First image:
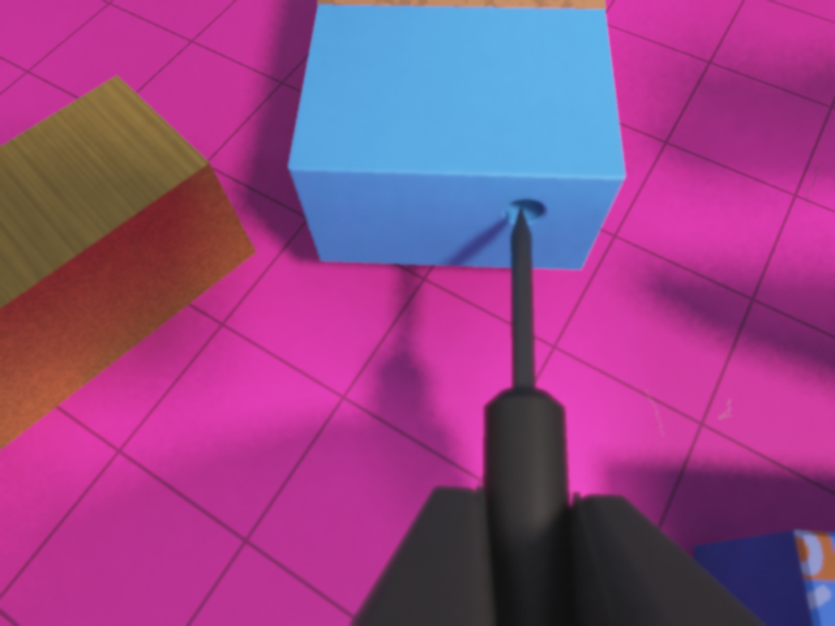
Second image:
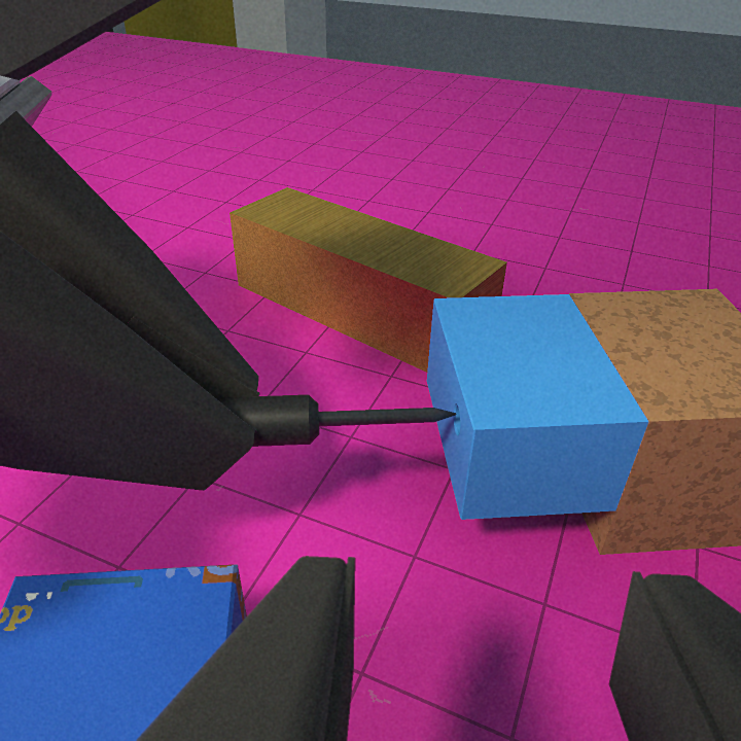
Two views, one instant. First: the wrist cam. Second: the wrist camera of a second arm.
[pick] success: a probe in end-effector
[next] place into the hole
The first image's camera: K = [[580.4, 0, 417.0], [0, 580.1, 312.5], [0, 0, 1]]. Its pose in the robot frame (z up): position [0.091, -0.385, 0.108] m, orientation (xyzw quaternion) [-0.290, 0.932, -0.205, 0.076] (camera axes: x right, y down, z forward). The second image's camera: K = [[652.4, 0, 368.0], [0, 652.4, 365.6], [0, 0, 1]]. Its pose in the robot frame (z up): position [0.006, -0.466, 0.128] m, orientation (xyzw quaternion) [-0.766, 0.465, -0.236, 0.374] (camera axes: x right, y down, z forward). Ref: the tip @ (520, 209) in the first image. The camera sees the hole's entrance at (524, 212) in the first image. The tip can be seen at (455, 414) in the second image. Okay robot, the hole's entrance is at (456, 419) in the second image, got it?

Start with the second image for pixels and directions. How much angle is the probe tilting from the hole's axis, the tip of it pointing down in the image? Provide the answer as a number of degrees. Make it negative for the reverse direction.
0
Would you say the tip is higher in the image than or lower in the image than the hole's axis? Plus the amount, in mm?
1.2 mm higher
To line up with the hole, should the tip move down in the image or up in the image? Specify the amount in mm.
1.2 mm down
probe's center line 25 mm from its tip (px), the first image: (523, 362)
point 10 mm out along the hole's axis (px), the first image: (526, 268)
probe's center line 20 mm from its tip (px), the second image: (363, 417)
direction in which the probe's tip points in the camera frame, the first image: [0.06, -0.90, 0.43]
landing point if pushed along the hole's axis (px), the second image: (456, 414)
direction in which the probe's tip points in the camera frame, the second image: [1.00, -0.03, 0.07]
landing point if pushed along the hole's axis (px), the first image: (520, 208)
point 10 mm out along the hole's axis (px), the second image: (410, 421)
